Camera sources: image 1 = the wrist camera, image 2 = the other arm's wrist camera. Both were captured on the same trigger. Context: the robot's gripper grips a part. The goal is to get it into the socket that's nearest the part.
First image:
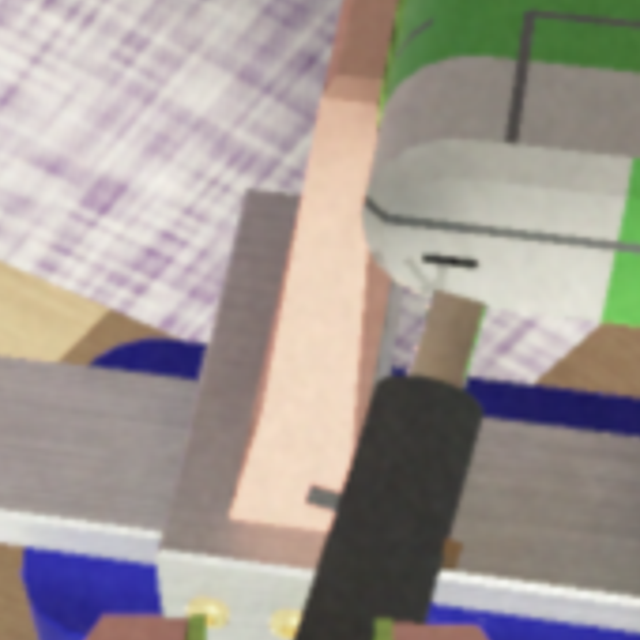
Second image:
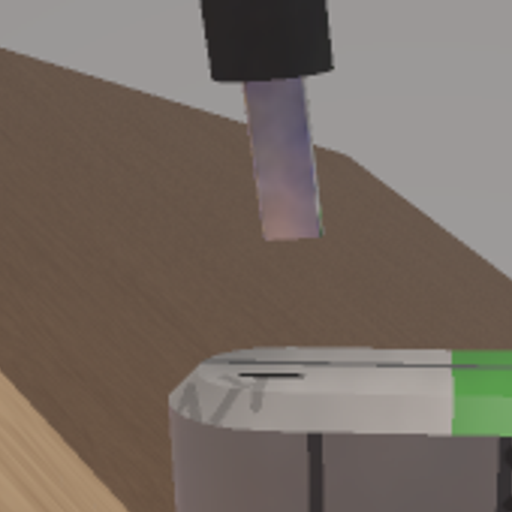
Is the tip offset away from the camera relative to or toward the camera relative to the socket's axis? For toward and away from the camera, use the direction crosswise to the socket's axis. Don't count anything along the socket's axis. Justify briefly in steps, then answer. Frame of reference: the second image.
The second image: tip at [294, 237], socket at [271, 375]
The first image: tip at [460, 298], socket at [449, 261]
Let g be the gap along the axis, d the offset away from the second image's camera, and s the offset to the right in the second image
s ≈ 1.5 mm
In the second image it looks 7.7 mm out along the axis: 0.97 g + 0.26 d = 7.7
In the first image it looks 2.1 mm out along the axis: 0.66 g - 0.75 d - 0.11 s = 2.1
Solving: g = 7.1 mm, d = 3.2 mm
Answer: Away
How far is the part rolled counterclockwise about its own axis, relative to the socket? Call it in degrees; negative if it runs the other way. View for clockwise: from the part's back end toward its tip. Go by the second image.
-6
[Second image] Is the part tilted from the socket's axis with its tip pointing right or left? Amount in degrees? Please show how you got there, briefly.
Tip at [294, 237]
10 mm back along its center line: [269, 49]
If it were straight, that would be at [289, 47]
The difference has a component of 20.0 px left
At about 18.55 px/mm, that's 20.0 / 18.55 = 1.1 mm
Its back end leans asin(1.1 / 10) = 6° that way, so its tip points right
Answer: Right, 6°
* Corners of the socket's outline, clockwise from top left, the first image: [421, 252], [479, 259], [478, 269], [420, 262]
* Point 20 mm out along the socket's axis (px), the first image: [412, 484]
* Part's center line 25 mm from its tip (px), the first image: [362, 622]
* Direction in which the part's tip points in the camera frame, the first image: [0.27, -0.81, 0.51]
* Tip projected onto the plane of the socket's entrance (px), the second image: [297, 361]
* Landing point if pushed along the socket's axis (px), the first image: [472, 223]
